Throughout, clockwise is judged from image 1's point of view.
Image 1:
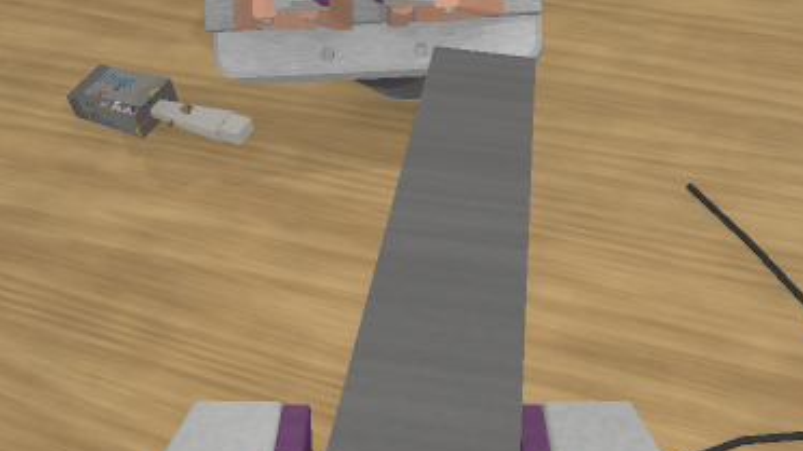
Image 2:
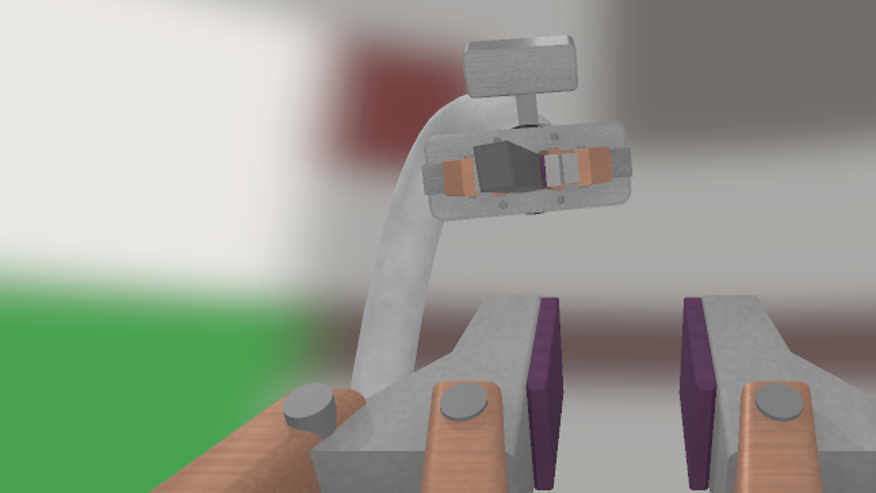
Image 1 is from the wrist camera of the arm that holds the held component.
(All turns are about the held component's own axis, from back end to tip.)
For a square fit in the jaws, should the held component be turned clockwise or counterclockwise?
Counterclockwise
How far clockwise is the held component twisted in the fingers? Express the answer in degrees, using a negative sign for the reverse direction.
5
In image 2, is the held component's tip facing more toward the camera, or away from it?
Toward
